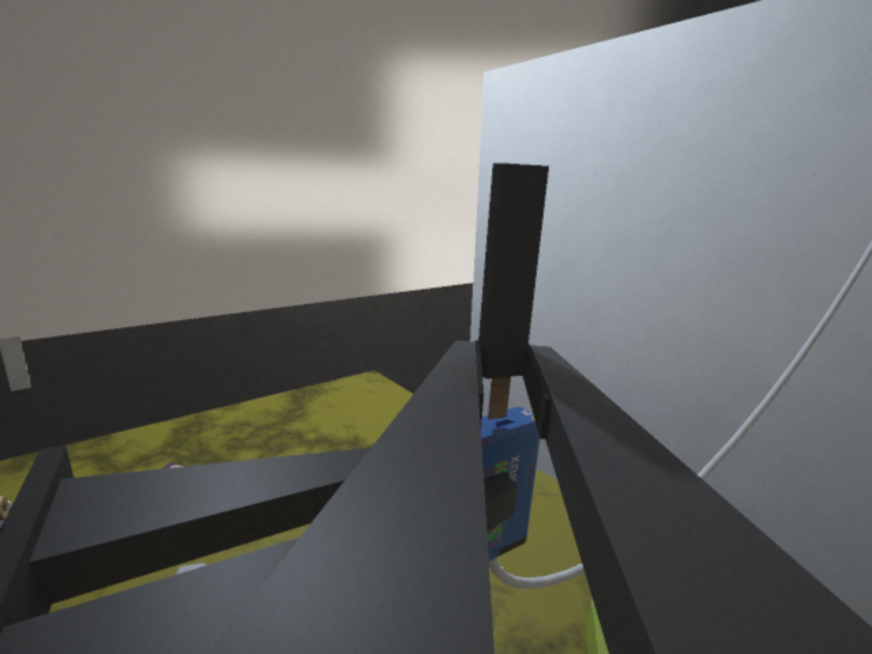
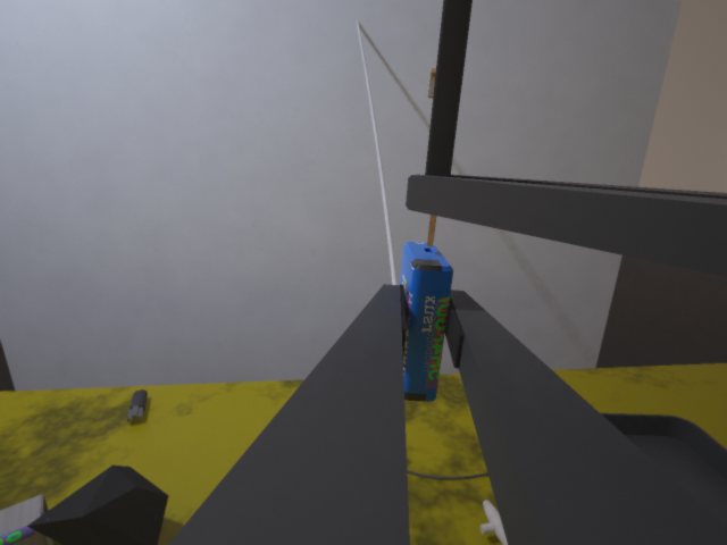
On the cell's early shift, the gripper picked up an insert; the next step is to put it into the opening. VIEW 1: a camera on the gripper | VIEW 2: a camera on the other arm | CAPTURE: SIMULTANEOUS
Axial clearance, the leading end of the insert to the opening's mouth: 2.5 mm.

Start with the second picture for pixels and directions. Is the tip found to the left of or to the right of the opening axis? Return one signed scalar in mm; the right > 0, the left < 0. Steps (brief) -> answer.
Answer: Tip at (430, 245), opening at (428, 250)
Gap along the axis ≈ 2.5 mm
Pushed straight in, it lands at (429, 252)
Its miss has a component of 1.3 px to the right
Scale that way ≈ 3.11 px/mm
Offset = 1.3 / 3.11 = 0.4 mm
Final answer: 0.4

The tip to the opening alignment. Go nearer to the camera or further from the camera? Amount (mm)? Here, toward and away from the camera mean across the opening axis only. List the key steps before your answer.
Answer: The second picture: tip at (430, 245), opening at (428, 250)
The first picture: tip at (495, 417), opening at (503, 422)
Let g be the gap along the axis, d the offset away from the second picture's camera, and s the offset to the right in the second picture
s ≈ 0.4 mm
In the second picture it looks 1.7 mm out along the axis: 0.97 g + 0.23 d = 1.7
In the first picture it looks -2.4 mm across the axis (right is positive): 0.85 d + 0.53 s = -2.4
Solving: g = 2.5 mm, d = -3.1 mm
Final answer: Further, 3.1 mm

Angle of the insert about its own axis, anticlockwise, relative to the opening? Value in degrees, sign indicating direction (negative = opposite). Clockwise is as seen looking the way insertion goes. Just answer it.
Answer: -13
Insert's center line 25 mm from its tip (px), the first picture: (503, 334)
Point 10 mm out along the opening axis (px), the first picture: (507, 391)
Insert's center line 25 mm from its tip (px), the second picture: (439, 164)
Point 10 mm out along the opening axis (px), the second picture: (431, 220)
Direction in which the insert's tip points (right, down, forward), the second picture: [-0.06, 0.95, 0.30]
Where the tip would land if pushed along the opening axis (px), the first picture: (495, 425)
